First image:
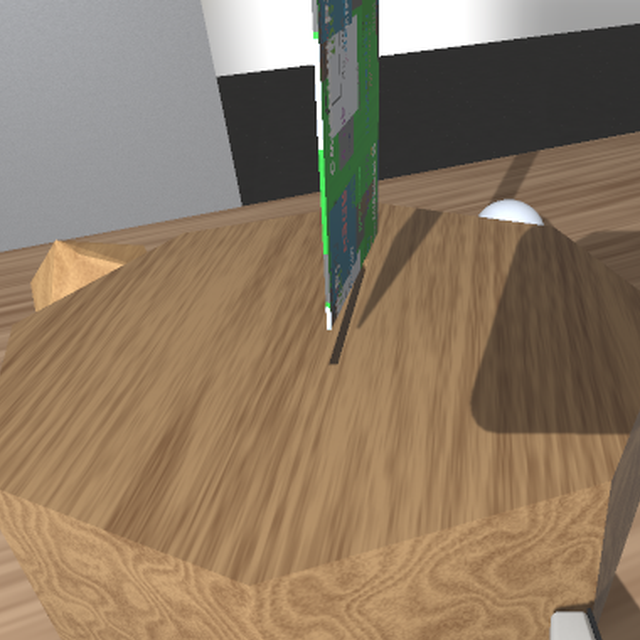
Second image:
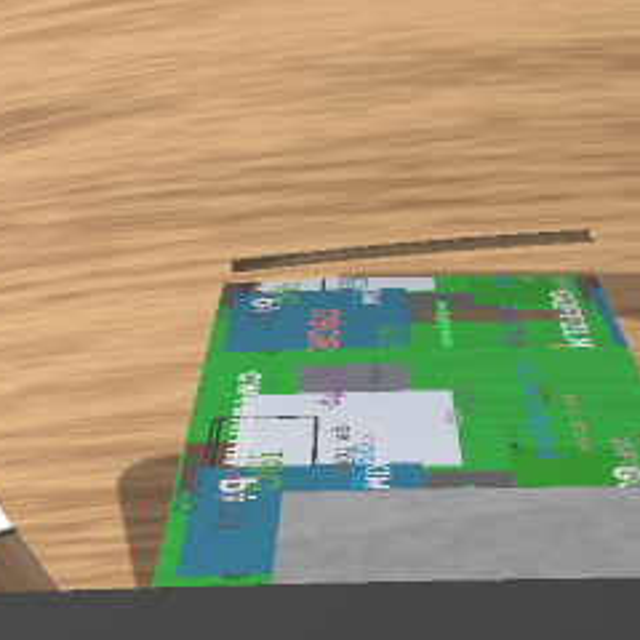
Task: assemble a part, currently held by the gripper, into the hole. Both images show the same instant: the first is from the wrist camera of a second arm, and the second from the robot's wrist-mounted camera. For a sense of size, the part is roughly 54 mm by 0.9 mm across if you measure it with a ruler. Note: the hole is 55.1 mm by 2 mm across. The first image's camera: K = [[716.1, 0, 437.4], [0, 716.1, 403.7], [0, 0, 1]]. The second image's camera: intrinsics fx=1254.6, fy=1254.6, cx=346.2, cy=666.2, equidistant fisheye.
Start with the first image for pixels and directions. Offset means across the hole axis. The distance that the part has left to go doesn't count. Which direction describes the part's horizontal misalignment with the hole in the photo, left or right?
Right
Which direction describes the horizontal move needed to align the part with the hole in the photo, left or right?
Left
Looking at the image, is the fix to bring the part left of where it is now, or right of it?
The fix is to bring it left.
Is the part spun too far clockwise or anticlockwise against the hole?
clockwise
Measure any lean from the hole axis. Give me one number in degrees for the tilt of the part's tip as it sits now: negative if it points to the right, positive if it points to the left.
+5°
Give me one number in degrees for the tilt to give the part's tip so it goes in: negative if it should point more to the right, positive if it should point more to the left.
-5°
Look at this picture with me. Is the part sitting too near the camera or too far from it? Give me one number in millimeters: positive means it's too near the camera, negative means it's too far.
+1 mm
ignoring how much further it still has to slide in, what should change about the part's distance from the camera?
make it farther
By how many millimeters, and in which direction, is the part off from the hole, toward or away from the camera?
1 mm toward the camera
